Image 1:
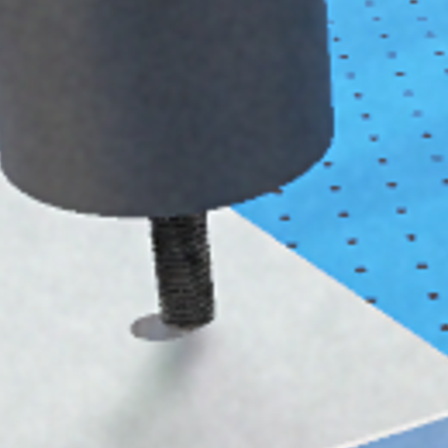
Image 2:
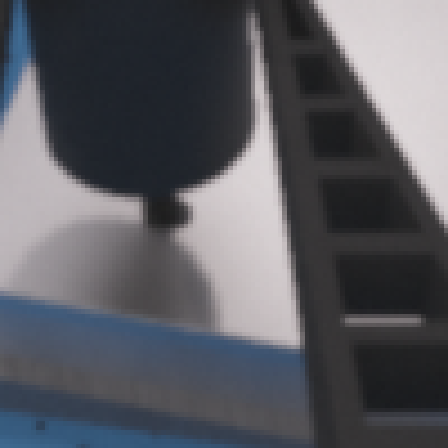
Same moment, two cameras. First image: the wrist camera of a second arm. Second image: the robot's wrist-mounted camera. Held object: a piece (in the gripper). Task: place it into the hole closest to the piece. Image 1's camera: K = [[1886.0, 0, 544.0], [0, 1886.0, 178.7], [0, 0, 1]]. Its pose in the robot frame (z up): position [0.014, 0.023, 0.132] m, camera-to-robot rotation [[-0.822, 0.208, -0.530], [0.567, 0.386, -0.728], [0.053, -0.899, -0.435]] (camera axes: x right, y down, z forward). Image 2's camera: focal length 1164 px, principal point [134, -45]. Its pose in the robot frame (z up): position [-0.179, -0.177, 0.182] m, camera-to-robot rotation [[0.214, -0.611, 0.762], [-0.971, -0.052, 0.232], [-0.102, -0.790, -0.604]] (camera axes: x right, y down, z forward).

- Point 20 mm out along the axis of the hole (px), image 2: [174, 131]
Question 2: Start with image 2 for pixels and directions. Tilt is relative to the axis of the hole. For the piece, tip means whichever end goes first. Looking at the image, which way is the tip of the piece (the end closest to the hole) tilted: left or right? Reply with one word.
right
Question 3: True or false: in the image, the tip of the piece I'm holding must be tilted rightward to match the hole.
False
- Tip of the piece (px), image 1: [188, 316]
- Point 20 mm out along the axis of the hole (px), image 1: [148, 149]
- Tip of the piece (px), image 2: [160, 217]
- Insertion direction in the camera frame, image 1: [0.01, 0.93, 0.36]
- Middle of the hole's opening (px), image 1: [163, 326]
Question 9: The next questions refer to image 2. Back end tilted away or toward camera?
away
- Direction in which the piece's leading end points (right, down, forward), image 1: [0.00, 0.88, 0.47]
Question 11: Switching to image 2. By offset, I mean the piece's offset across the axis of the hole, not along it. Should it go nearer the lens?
No
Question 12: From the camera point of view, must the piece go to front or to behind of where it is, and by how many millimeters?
To behind, 1.9 mm
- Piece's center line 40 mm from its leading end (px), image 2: [140, 26]
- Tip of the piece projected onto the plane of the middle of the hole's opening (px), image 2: [160, 222]
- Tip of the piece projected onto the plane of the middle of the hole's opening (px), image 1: [189, 326]
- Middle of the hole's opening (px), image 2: [172, 213]
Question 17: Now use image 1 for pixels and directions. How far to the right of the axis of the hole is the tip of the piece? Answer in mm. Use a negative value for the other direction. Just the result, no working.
2.7
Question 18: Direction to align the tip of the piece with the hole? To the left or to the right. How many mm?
Left, 2.7 mm
